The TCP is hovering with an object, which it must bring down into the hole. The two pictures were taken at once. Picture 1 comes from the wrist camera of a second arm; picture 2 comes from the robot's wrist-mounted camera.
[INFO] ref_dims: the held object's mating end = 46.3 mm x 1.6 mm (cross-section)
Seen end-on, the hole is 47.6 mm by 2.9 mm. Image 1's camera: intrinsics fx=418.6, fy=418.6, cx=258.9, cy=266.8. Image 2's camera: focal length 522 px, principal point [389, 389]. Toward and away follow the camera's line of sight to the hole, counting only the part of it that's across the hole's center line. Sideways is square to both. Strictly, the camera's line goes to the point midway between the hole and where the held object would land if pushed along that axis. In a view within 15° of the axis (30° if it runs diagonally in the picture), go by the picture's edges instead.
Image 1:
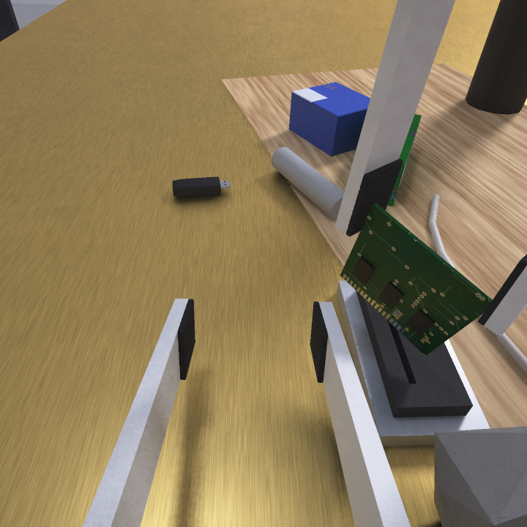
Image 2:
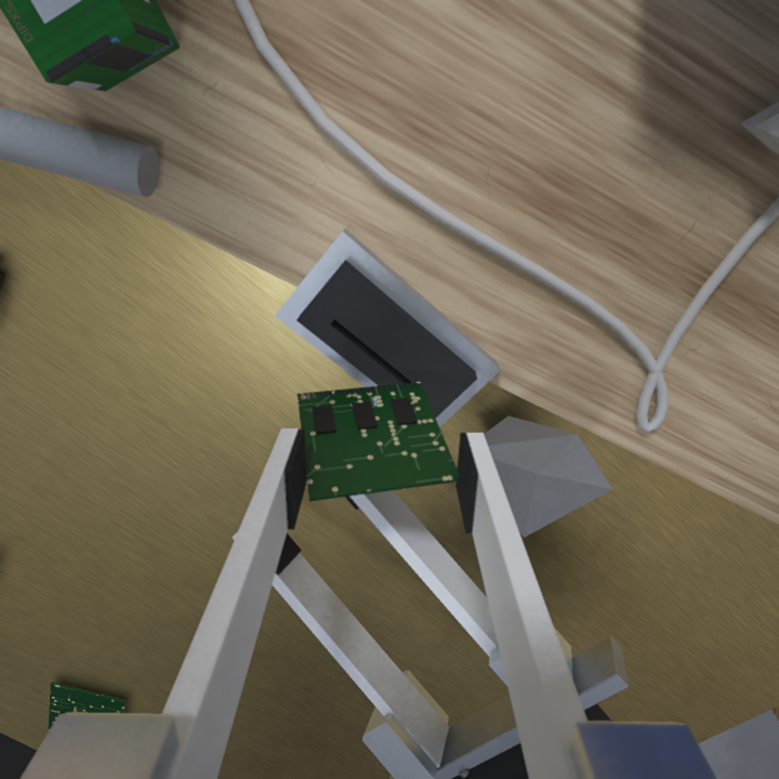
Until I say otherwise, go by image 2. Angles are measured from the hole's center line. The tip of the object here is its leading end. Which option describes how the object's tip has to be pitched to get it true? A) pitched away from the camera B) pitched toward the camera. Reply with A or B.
A

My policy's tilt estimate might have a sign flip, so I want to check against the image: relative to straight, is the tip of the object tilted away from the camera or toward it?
The tip is tilted toward the camera.

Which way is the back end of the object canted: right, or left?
It's canted right.

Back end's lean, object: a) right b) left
a

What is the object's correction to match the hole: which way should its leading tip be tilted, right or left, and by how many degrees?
Right, 17 degrees

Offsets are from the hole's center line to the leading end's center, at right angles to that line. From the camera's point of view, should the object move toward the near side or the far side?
Toward the near side.

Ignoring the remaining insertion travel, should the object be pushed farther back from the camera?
No.

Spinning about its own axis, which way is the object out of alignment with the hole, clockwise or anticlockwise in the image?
It's out anticlockwise.

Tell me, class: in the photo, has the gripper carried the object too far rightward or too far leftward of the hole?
It has carried it too far leftward.
